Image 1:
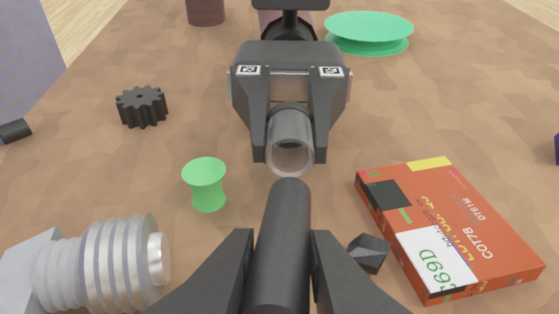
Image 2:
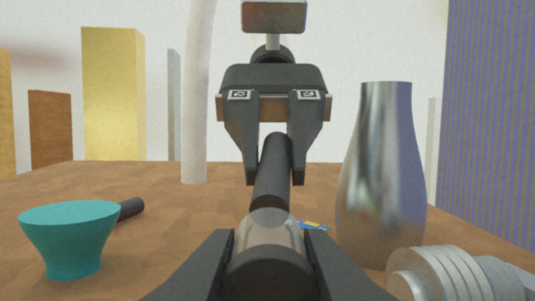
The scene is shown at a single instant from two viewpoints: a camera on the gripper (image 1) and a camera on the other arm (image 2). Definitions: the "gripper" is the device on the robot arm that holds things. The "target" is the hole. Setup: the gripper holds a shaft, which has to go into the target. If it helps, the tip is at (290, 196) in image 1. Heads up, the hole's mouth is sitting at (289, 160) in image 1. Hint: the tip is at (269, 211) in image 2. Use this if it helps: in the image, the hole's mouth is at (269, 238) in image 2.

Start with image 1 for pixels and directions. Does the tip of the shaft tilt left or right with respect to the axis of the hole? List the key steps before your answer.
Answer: Tip at (290, 196)
50 mm back along its center line: (281, 259)
If it were straight, that would be at (290, 284)
The difference has a component of 8.8 px left
At about 2.81 px/mm, that's 8.8 / 2.81 = 3.1 mm
Its rear end leans asin(3.1 / 50) = 4° that way, so its tip points right
=> right
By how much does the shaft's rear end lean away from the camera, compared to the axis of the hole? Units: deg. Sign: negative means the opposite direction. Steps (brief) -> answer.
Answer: If it were straight, the shaft would be seen about 40° from end-on
It's seen about 26° from end-on
Its rear end leans 40 - 26 = 14° towards the camera, so its tip points away from the camera
=> -14
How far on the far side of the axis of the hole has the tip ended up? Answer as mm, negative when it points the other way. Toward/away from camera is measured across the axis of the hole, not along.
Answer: 0.0
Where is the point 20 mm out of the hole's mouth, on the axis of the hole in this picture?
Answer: (290, 182)
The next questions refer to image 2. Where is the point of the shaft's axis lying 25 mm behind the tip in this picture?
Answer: (272, 186)
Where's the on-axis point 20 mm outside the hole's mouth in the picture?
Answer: (269, 220)
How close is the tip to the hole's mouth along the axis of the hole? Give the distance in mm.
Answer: 30.6 mm
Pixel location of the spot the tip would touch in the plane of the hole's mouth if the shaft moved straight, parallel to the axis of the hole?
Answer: (269, 238)
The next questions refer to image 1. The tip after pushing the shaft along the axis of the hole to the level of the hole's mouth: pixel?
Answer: (289, 160)
